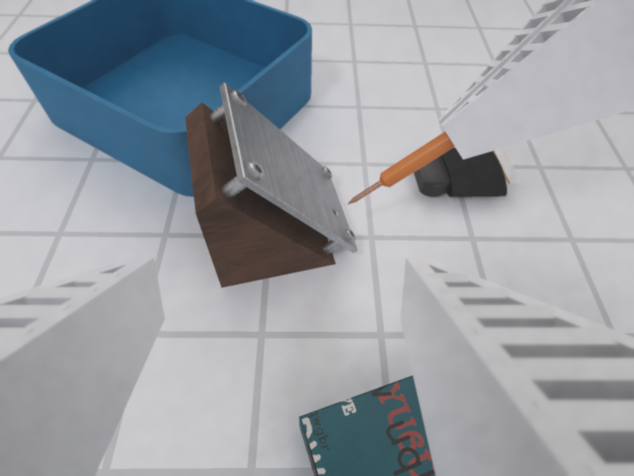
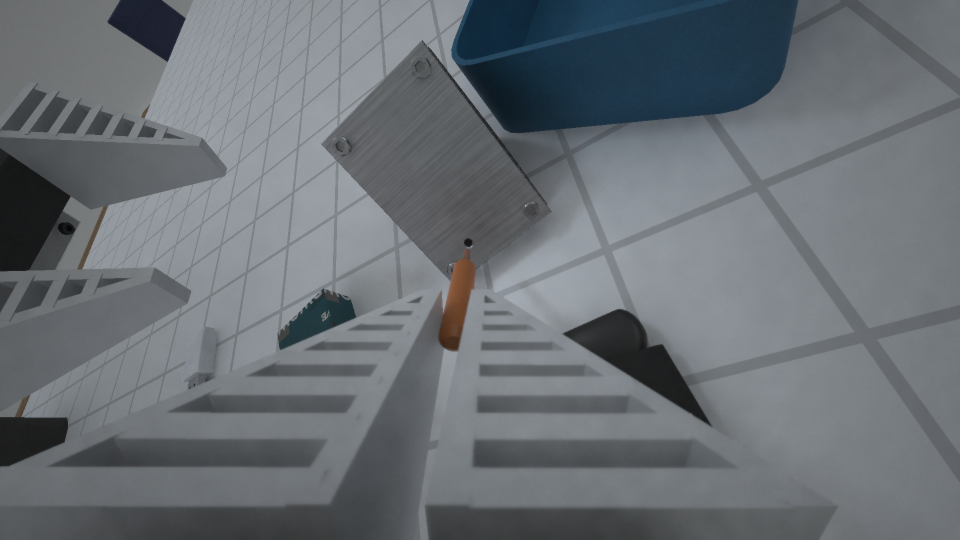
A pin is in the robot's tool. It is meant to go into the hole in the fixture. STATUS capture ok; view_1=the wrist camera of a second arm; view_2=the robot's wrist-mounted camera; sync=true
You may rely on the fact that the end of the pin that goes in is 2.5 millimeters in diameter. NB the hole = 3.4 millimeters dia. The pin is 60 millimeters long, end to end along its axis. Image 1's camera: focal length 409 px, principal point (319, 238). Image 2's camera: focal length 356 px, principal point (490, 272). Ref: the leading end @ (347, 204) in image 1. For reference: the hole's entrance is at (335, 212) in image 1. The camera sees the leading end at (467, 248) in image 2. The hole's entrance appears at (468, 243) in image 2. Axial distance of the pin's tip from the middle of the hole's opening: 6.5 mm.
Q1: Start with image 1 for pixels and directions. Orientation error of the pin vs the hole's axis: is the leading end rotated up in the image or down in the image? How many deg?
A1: 0°
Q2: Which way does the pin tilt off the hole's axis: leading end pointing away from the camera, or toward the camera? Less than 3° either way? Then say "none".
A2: none
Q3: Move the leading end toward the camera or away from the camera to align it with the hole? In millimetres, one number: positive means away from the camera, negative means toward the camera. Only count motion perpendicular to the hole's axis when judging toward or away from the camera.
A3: -0.2
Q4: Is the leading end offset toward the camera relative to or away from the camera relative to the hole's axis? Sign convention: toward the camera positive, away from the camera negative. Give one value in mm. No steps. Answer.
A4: -0.2
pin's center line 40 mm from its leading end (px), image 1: (430, 151)
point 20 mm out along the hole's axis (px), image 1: (373, 187)
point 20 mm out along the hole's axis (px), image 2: (464, 262)
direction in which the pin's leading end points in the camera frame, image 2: [-0.01, -0.40, 0.91]
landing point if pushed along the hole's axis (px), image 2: (468, 243)
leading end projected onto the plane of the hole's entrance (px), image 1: (335, 212)
